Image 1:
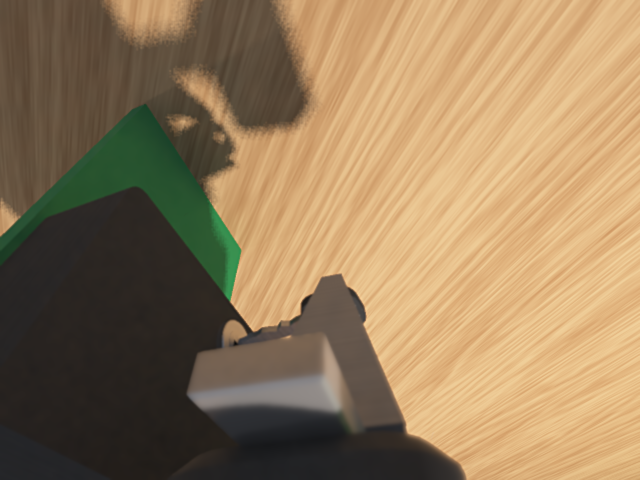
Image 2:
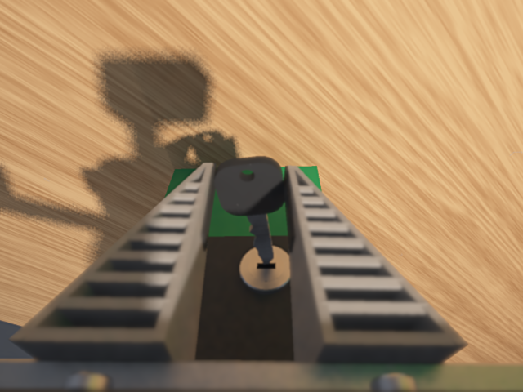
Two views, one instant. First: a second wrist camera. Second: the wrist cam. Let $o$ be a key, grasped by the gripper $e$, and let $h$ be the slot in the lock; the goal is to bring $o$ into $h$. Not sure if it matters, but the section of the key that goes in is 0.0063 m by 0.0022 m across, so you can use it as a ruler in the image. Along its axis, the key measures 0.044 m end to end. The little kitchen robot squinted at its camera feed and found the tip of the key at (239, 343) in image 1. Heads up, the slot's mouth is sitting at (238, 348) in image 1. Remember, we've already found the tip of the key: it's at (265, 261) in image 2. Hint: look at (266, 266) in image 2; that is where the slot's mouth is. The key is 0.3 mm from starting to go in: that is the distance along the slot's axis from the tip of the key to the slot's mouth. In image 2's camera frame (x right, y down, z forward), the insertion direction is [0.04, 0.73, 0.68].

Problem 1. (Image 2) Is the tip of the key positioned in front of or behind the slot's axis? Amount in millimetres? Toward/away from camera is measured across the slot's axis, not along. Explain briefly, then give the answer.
Image 2: tip at (265, 261), slot at (266, 266)
Image 1: tip at (239, 343), slot at (238, 348)
Let g be the gap along the axis, d the offset away from image 2's camera, and s the offset to the right in image 2
s ≈ -0.1 mm
In image 2 it looks 1.6 mm out along the axis: 0.56 g + 0.83 d = 1.6
In image 1 it looks 0.7 mm out along the axis: 0.89 g + 0.27 d + 0.37 s = 0.7
Solving: g = 0.3 mm, d = 1.7 mm
Answer: Behind, 1.7 mm

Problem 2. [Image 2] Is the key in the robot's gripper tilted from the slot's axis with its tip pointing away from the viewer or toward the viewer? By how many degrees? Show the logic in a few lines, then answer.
If it were straight, the key would be seen about 35° from end-on
It's seen about 36° from end-on
Its back end leans 36 - 35 = 1° away from the viewer, so its tip points toward the viewer
Answer: Toward, 1°

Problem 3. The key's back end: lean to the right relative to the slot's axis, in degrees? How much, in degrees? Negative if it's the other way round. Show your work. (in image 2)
Tip at (265, 261)
30 mm back along its center line: (252, 199)
If it were straight, that would be at (262, 200)
The difference has a component of 9.6 px to the left
At about 3.49 px/mm, that's 9.6 / 3.49 = 2.8 mm
Its back end leans asin(2.8 / 30) = 5° that way, so its tip points to the right
Answer: -5
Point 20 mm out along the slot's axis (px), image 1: (294, 334)
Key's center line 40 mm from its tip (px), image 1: (350, 306)
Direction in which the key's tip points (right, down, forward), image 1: [-0.91, 0.35, 0.24]
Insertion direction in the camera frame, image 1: [-0.94, 0.27, 0.20]
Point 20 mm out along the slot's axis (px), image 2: (264, 228)
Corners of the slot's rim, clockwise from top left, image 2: (256, 263), (275, 262), (275, 269), (256, 269)
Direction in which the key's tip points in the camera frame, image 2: [0.13, 0.74, 0.66]
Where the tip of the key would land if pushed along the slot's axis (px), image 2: (265, 261)
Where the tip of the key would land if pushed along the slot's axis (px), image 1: (238, 343)

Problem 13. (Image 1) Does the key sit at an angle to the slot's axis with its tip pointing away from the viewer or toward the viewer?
Away
